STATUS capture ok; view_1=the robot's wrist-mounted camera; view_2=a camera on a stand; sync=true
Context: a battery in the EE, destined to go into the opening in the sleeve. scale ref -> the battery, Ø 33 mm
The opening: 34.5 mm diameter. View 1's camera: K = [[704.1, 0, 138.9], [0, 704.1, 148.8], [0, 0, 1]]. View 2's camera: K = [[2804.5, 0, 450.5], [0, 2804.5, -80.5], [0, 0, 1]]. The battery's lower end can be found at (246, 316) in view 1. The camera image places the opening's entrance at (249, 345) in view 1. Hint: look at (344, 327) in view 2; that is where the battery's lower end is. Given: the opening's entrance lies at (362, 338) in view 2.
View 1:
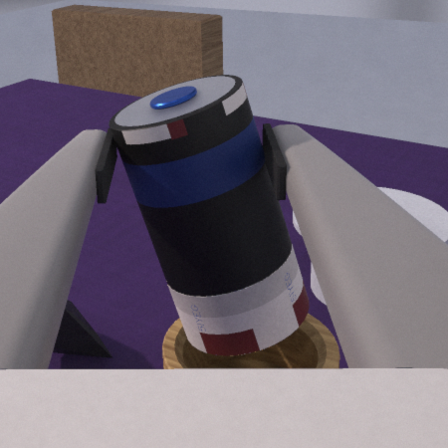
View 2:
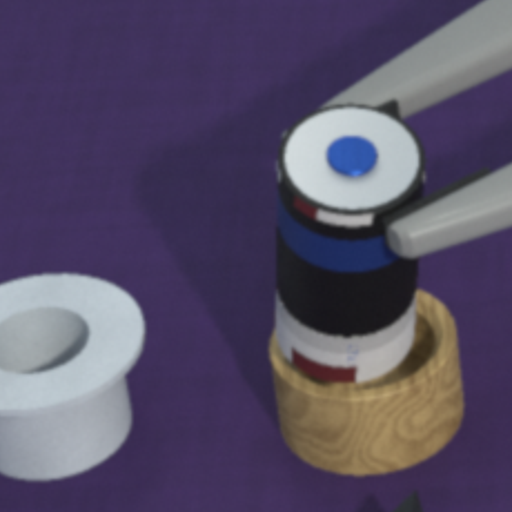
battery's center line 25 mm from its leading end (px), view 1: (218, 232)
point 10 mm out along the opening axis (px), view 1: (249, 311)
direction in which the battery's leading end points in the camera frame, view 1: [0.32, 0.90, 0.29]
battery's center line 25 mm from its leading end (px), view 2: (347, 260)
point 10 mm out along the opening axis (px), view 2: (358, 305)
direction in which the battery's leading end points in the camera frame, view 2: [-0.05, 0.72, 0.69]
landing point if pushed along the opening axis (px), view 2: (347, 346)
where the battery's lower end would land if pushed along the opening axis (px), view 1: (246, 334)
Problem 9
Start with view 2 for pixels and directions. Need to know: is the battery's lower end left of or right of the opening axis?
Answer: left
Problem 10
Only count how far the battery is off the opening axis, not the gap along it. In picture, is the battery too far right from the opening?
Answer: No
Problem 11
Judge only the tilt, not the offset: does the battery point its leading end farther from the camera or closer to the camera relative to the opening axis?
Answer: farther
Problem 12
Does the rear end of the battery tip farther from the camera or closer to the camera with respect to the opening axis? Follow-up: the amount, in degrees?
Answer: 15° closer
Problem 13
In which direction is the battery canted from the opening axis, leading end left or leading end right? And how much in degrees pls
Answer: 6° left
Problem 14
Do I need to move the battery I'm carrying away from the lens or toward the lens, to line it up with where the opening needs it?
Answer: I need to move it away from the lens.
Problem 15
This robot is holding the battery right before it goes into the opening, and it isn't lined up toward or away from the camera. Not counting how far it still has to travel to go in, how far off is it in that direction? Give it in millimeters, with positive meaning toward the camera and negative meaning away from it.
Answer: +2.4 mm
